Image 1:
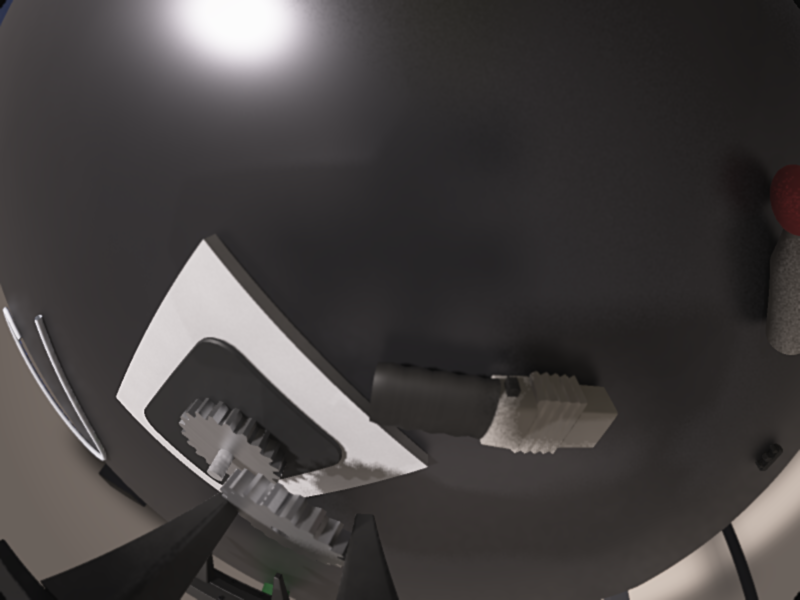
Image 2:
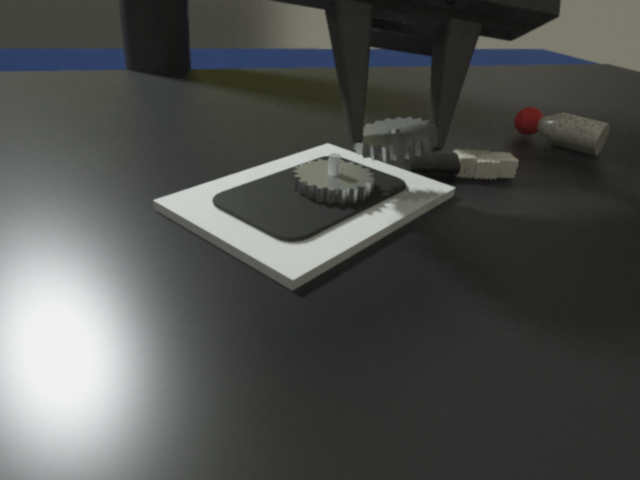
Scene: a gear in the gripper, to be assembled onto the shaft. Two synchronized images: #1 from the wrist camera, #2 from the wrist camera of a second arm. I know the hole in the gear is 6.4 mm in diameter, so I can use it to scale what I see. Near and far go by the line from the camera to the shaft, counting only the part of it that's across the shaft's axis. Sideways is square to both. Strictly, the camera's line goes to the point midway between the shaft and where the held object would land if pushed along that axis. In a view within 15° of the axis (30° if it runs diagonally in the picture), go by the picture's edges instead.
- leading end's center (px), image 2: (395, 144)
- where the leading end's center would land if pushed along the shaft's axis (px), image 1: (297, 500)
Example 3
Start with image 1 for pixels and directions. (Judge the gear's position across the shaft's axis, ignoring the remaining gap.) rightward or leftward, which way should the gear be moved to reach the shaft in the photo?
leftward
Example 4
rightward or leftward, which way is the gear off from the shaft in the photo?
rightward
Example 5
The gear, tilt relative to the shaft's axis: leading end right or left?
right
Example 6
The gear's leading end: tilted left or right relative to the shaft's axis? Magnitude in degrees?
right, 10°
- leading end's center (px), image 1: (292, 514)
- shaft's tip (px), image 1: (214, 475)
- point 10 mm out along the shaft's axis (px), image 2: (336, 136)
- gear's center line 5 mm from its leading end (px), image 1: (284, 526)
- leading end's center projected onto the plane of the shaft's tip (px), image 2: (394, 154)
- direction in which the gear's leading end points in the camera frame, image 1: [0.31, -0.41, 0.86]
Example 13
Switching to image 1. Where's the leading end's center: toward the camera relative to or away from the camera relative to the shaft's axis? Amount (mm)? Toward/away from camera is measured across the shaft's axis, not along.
toward, 16 mm
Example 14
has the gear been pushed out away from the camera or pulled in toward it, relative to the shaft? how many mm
pulled in toward the camera, 16 mm
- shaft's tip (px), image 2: (335, 155)
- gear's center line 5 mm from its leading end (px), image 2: (395, 135)
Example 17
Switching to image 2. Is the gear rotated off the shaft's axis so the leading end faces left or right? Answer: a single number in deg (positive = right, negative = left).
+11
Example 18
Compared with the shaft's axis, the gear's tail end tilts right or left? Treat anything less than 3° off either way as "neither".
left
